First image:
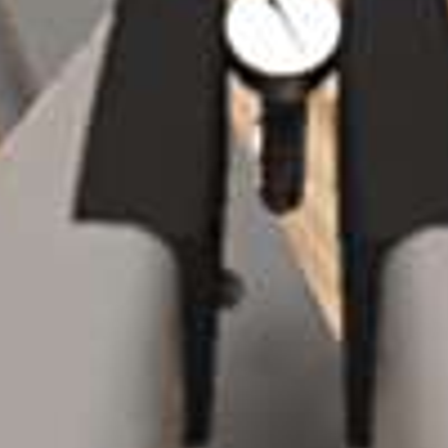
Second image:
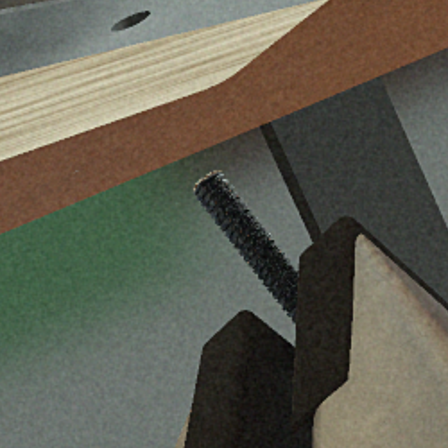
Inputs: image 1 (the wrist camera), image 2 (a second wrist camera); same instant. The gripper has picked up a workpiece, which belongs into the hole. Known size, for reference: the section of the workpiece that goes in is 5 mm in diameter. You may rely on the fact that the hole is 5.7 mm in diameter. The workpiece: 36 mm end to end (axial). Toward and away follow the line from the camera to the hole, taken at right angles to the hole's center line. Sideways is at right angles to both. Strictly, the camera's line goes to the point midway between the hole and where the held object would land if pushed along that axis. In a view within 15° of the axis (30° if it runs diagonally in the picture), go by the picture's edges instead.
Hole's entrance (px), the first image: (222, 288)
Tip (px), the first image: (281, 194)
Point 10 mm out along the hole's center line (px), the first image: (246, 250)
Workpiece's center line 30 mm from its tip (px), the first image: (282, 58)
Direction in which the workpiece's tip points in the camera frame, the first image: [0.02, 0.56, 0.83]
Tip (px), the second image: (206, 182)
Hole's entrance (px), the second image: (130, 21)
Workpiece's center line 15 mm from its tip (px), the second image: (274, 269)
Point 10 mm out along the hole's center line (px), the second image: (164, 92)
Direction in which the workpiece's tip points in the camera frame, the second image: [-0.61, -0.78, 0.14]
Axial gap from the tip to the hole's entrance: 22.9 mm
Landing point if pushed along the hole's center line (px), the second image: (130, 21)
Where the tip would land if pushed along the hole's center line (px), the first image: (222, 288)
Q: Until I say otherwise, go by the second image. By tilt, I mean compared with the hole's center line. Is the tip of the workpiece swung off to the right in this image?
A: No.
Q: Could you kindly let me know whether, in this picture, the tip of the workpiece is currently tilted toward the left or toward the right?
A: The tip is tilted toward the left.
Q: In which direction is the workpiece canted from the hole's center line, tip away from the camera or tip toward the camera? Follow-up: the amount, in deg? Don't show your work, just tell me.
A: Away, 15°
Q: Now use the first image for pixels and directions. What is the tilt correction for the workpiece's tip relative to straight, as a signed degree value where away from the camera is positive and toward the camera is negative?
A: -15°
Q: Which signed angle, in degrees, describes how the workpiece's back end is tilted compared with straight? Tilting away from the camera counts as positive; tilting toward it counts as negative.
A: -15°
